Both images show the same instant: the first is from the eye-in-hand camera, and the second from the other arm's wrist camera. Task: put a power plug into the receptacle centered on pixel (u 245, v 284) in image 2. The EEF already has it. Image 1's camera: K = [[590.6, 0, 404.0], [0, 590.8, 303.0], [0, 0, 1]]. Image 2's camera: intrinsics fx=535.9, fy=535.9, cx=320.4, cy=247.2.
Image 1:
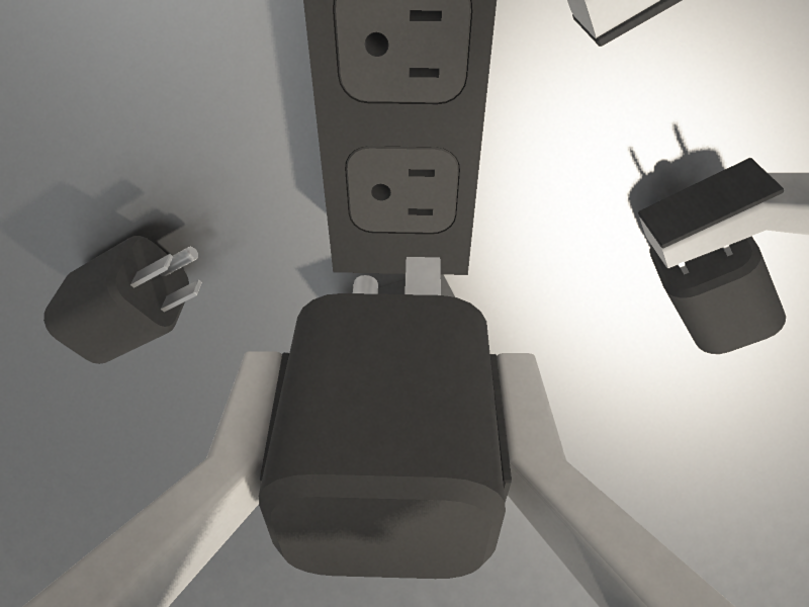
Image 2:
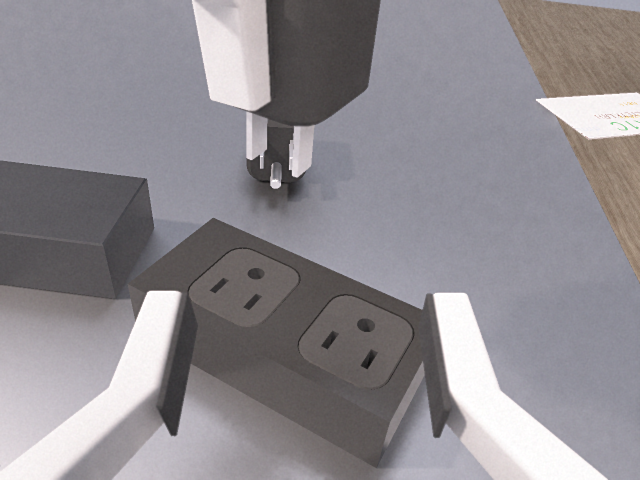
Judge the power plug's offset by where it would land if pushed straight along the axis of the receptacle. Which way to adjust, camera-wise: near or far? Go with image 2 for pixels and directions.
Far.
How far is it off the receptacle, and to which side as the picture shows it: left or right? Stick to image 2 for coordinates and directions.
12 mm to the right
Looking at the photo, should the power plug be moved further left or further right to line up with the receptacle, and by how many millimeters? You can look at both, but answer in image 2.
Further left, 12 mm
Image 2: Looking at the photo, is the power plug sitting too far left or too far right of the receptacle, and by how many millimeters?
Too far right, 12 mm
